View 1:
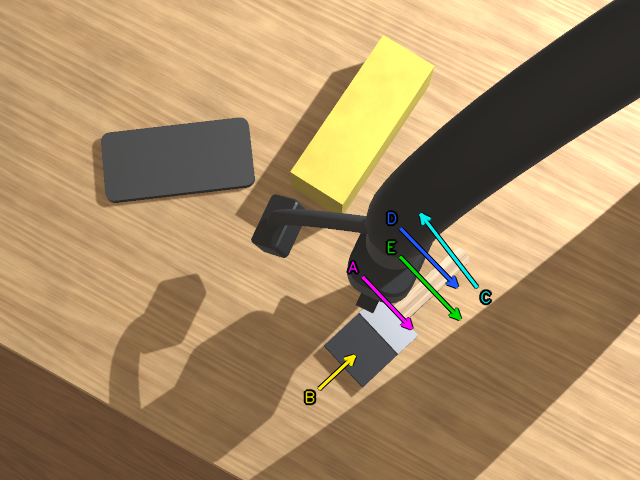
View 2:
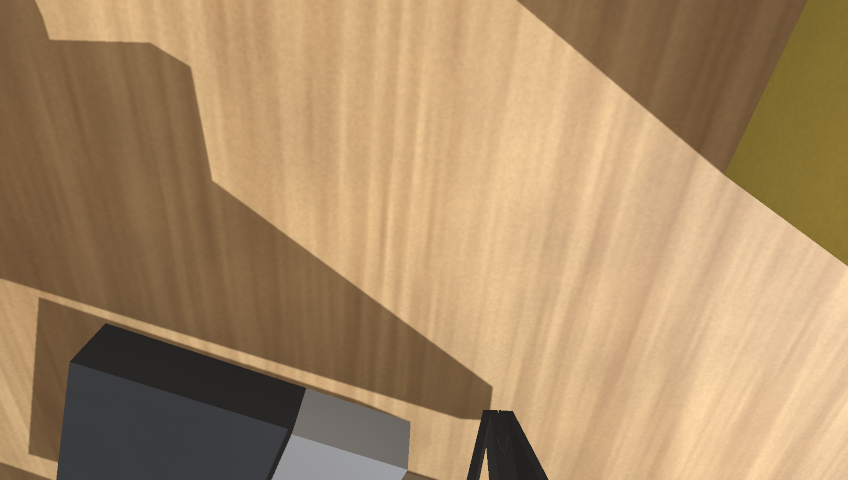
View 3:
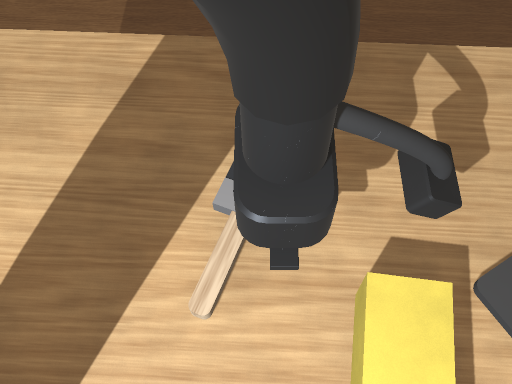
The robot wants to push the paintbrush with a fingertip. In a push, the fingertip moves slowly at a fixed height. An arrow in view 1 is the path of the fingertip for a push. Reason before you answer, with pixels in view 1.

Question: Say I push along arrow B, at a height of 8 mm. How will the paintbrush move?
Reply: Center of mass: (392, 320)
Path: (319, 388) to (354, 356)
The line of the push goes through the center of mass.
That leaves almost no lever to turn it.
Answer: It slides along with almost no turn.
